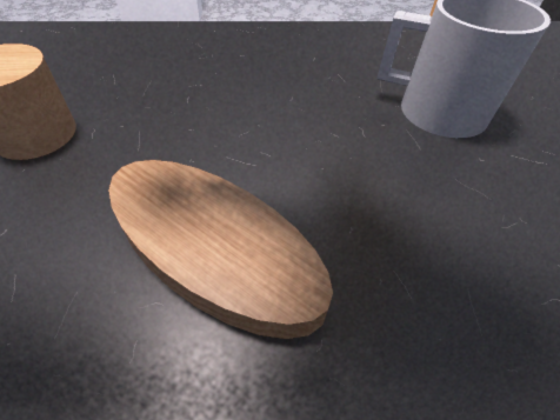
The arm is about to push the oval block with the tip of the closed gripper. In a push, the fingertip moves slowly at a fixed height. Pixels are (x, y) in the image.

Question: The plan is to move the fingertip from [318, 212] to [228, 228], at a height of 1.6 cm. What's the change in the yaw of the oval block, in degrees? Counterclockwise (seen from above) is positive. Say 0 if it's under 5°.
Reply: 0
